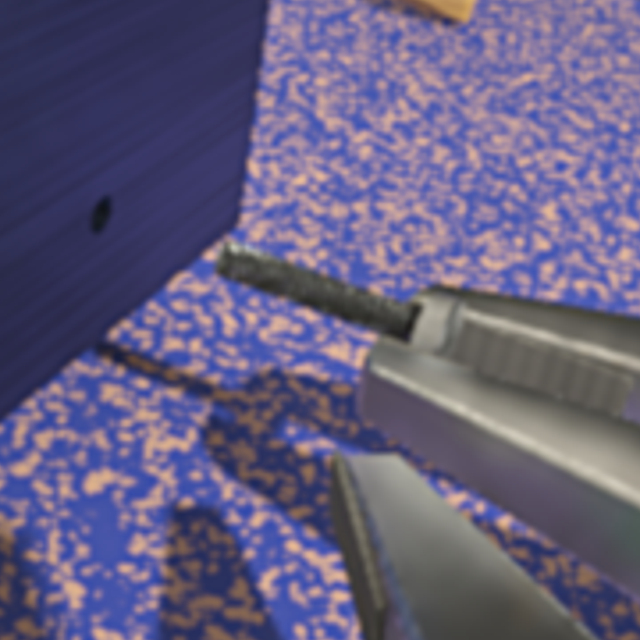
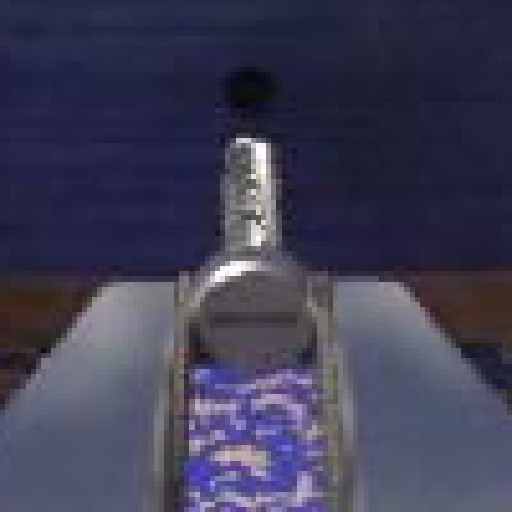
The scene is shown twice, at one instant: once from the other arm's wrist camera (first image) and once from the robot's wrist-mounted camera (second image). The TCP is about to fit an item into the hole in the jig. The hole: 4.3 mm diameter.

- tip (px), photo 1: (222, 257)
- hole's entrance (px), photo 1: (101, 214)
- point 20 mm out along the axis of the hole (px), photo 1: (281, 278)
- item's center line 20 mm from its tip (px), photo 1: (414, 326)
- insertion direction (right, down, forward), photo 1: [-0.86, -0.33, 0.39]
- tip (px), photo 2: (252, 162)
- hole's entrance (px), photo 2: (251, 92)
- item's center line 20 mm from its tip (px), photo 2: (253, 294)
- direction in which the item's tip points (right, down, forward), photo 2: [-0.01, -0.37, 0.93]
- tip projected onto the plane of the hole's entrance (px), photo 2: (251, 92)
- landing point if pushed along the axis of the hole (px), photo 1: (101, 214)
